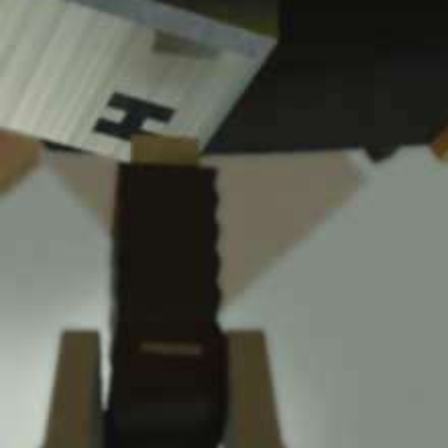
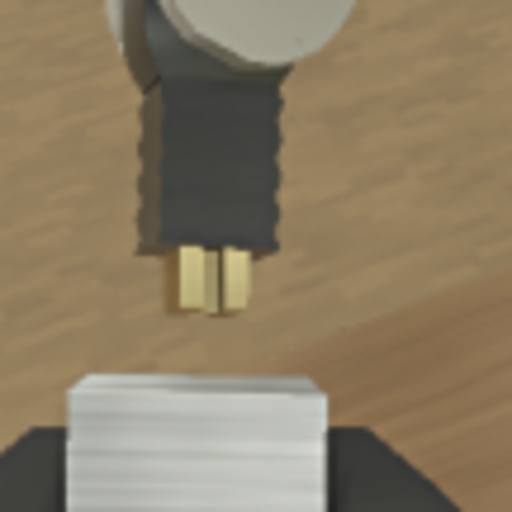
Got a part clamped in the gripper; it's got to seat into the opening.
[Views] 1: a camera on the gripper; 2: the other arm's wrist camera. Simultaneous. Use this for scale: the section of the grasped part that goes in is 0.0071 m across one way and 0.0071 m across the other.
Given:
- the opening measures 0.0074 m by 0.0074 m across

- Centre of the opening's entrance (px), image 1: (133, 120)
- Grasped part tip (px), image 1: (162, 155)
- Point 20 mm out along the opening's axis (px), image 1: (125, 270)
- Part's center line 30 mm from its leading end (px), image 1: (162, 408)
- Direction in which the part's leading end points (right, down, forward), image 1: [0.00, -0.83, 0.55]
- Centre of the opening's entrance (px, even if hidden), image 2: (165, 382)
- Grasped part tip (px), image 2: (204, 312)
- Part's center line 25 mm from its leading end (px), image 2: (210, 72)
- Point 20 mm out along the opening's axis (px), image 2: (170, 192)
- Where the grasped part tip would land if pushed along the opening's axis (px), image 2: (202, 381)
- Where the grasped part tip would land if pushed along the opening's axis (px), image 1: (164, 104)

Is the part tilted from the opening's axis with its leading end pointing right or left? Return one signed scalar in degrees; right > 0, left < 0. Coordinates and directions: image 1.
-2

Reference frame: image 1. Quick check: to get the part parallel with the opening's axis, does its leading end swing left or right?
Right

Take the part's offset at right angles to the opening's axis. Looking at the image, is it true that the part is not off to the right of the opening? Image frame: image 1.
No

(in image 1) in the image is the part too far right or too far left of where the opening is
too far right

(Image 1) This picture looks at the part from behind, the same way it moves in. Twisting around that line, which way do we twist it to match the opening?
Clockwise.

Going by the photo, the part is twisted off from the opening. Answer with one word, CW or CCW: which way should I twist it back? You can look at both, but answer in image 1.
CW

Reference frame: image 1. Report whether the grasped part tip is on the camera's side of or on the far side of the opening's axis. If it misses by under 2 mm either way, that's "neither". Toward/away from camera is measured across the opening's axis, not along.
Camera's side

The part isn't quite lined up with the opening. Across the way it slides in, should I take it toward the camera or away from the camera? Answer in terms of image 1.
away

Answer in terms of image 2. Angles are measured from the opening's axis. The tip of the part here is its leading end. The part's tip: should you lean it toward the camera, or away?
toward

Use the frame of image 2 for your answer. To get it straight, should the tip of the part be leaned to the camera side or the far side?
Lean it 2° to the camera side.
